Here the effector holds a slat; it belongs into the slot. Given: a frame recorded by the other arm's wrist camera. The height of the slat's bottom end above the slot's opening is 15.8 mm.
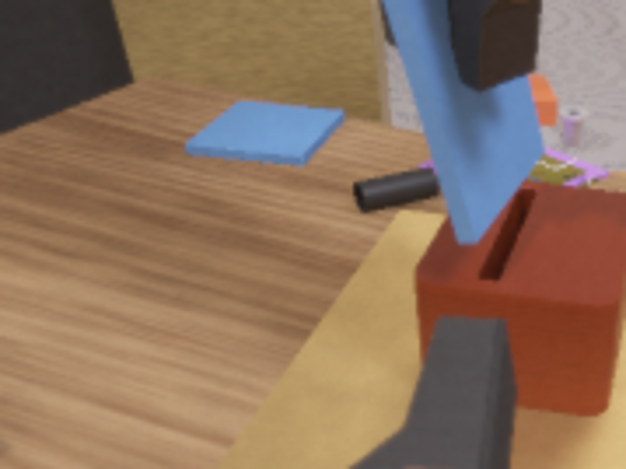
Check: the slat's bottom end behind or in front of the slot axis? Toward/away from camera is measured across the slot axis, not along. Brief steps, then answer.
Bottom at (506, 193), slot at (510, 229)
Gap along the axis ≈ 15.8 mm
Pushed straight in, it lands at (506, 246)
Its miss has a component of 16.8 px toward the viewer
Scale that way ≈ 1.75 px/mm
Offset = 16.8 / 1.75 = 9.6 mm
So: in front
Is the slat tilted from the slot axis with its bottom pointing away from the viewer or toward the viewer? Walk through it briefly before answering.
If it were straight, the slat would be seen about 64° from end-on
It's seen about 68° from end-on
Its top leans 68 - 64 = 4° away from the viewer, so its bottom points toward the viewer
So: toward
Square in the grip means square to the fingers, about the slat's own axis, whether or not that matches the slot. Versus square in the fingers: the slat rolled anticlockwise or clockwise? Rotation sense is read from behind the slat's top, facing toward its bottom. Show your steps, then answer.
Across its bottom, its midline runs from (497, 194) to (514, 193)
Square in the fingers, that would run from (500, 192) to (511, 195)
So it's rolled about 30° anticlockwise
So: anticlockwise
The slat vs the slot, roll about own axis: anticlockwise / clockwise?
clockwise
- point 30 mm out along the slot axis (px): (510, 127)
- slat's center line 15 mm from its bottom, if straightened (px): (506, 139)
